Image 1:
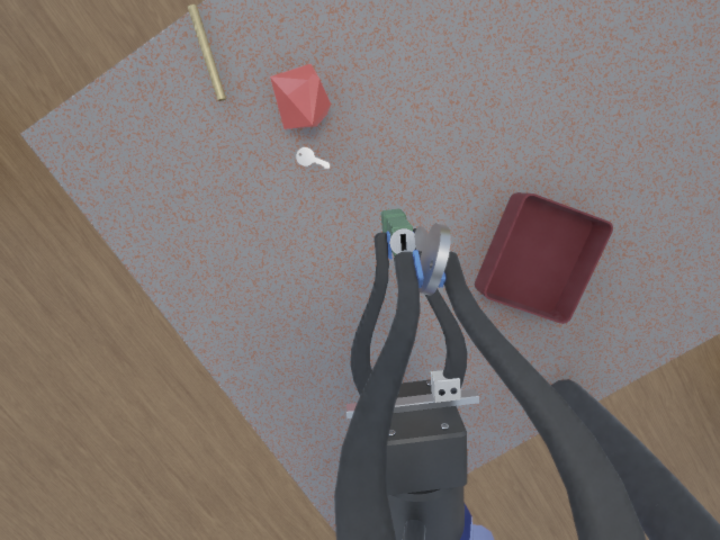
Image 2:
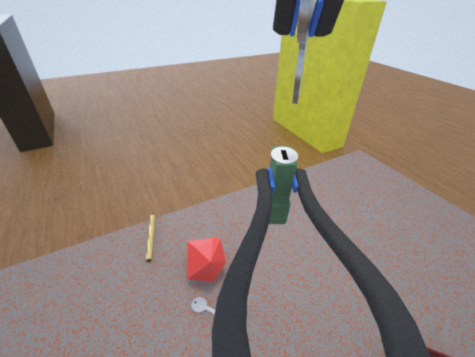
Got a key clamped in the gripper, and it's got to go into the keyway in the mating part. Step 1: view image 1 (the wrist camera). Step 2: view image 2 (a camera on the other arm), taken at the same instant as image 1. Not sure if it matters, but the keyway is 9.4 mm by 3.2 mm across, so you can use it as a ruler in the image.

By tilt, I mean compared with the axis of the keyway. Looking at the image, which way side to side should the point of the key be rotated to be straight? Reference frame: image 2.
Left

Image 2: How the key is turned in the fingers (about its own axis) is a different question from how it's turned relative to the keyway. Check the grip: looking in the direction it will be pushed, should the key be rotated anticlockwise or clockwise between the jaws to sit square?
It should be rotated anticlockwise between the jaws.

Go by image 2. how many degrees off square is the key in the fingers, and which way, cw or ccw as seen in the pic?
14° cw

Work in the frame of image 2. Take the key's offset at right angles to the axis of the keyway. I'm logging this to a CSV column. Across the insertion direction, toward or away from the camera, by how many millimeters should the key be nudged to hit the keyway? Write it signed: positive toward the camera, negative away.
10.5

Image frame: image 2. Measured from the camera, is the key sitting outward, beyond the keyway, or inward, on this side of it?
Outward

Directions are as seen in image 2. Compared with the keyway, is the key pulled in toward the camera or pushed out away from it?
Pushed out

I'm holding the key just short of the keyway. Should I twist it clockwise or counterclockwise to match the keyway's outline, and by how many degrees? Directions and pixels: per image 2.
Counterclockwise, 20 degrees.

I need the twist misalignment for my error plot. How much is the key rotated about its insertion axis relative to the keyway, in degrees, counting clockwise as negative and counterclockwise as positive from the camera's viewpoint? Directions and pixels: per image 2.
-20°
